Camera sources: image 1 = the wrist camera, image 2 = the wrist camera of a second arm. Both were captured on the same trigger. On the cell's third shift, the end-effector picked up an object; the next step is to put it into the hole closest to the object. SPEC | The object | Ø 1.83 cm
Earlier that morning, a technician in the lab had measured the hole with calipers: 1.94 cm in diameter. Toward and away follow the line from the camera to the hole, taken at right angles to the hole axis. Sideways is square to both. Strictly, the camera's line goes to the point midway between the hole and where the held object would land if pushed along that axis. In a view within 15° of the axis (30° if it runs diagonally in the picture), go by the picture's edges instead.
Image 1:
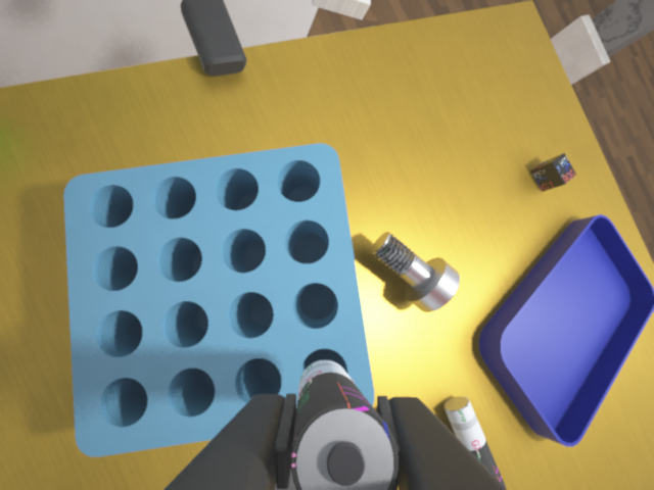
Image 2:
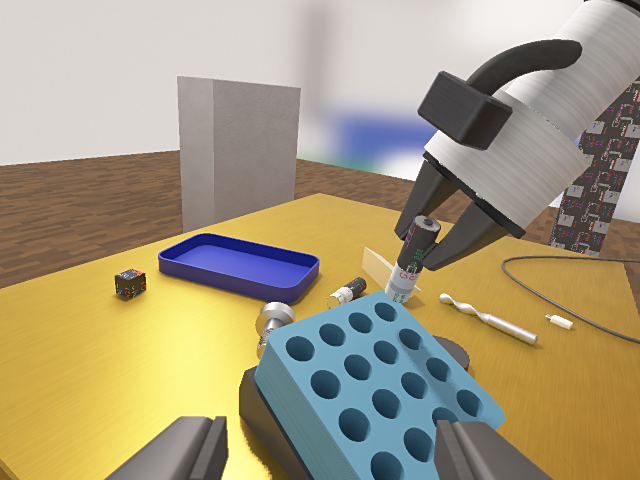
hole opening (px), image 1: (324, 372)
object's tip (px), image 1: (324, 386)
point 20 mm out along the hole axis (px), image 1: (324, 386)
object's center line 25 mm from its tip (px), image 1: (329, 403)
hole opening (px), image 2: (386, 311)
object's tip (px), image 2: (396, 294)
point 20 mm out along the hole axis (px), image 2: (396, 293)
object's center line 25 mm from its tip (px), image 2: (407, 269)
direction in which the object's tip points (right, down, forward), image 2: [-0.19, 0.79, 0.59]
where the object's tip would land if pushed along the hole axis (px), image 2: (386, 311)
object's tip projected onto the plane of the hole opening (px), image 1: (324, 372)
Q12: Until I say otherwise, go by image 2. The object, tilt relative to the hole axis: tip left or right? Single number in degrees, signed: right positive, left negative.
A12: 5.7
